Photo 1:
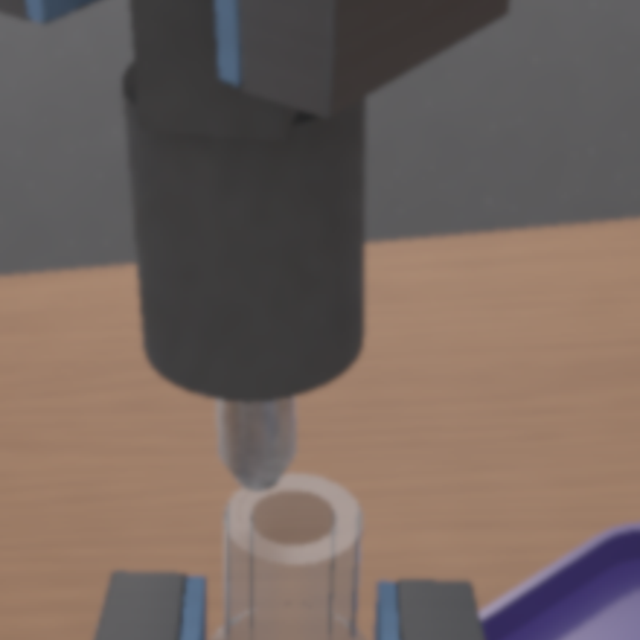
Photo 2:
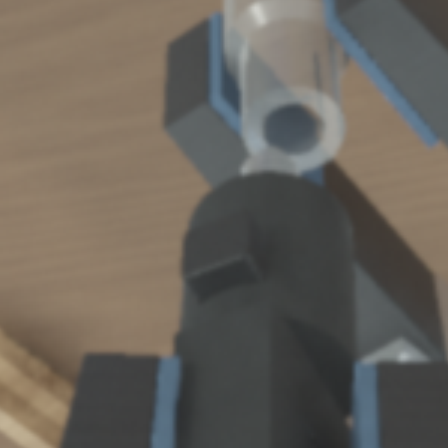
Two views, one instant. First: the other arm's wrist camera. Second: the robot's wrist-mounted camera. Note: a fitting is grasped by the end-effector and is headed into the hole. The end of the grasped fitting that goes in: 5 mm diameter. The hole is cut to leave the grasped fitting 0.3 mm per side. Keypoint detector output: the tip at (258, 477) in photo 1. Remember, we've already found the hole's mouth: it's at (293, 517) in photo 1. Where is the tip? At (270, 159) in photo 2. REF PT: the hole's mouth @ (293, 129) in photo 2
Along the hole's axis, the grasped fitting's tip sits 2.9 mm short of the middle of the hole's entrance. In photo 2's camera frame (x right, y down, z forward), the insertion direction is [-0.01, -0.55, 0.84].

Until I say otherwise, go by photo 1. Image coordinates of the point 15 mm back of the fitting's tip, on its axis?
(251, 282)
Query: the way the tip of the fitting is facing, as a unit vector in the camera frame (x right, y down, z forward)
[0.02, 0.84, 0.54]
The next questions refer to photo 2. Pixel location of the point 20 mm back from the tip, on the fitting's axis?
(268, 309)
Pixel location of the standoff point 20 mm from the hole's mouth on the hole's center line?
(303, 271)
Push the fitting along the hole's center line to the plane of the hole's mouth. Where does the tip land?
(269, 140)
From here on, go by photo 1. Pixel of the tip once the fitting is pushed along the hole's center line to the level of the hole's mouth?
(258, 512)
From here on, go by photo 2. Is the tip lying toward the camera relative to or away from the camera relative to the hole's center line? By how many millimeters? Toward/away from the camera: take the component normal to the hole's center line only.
1 mm away
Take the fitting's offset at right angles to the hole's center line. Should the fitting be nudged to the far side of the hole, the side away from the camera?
No
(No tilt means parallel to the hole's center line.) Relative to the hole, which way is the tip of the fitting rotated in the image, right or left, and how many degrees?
Right, 2 degrees
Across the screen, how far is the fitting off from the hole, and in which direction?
2 mm to the left
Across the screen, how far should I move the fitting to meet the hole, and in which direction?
2 mm to the right
